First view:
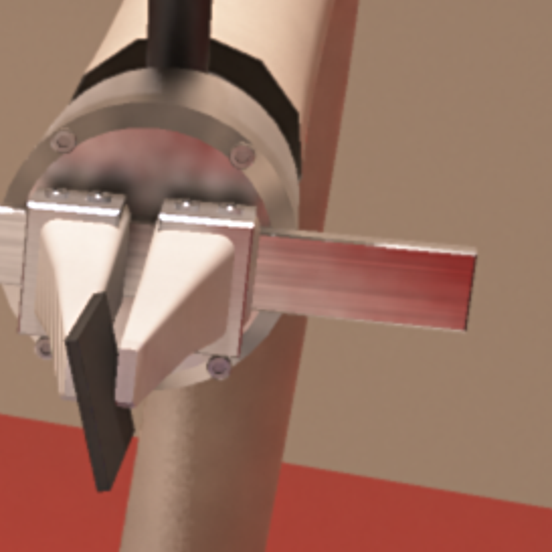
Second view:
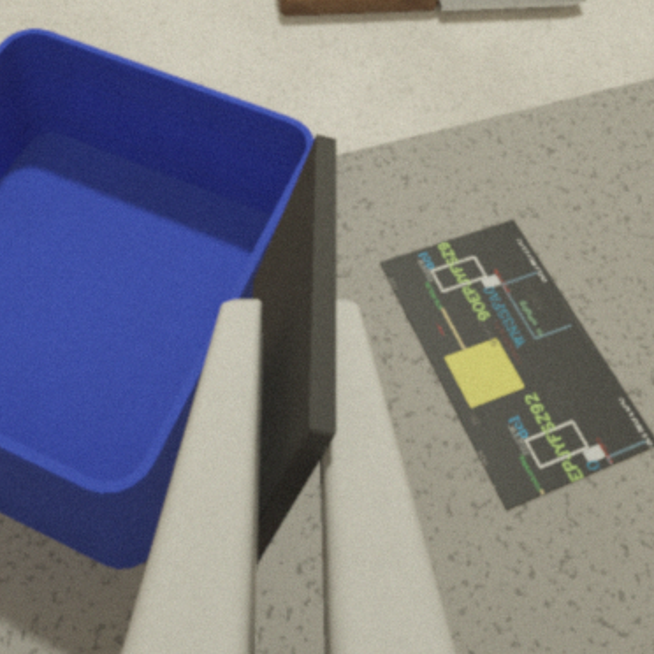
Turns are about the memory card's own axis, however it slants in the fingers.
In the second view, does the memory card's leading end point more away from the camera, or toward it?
away
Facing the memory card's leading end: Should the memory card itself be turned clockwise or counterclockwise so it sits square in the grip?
clockwise
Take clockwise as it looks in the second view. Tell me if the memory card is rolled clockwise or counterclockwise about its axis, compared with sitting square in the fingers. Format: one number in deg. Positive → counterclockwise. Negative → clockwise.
-17
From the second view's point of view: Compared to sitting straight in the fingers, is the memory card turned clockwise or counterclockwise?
clockwise
